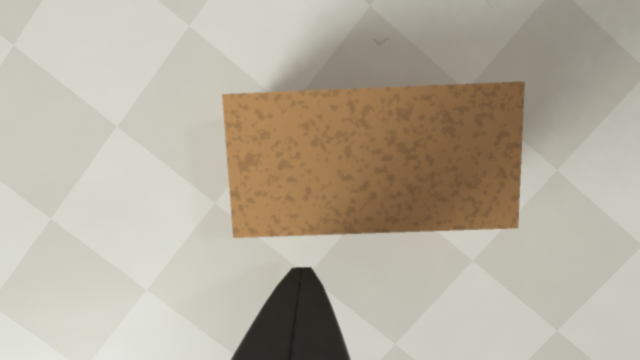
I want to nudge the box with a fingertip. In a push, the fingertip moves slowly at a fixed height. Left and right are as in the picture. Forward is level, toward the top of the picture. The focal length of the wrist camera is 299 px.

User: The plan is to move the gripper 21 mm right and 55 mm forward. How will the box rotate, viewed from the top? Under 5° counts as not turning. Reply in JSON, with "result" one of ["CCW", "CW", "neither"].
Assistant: {"result": "CW"}

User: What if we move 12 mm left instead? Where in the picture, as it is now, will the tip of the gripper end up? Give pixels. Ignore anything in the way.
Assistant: (273, 271)

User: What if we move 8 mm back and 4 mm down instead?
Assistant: (303, 287)
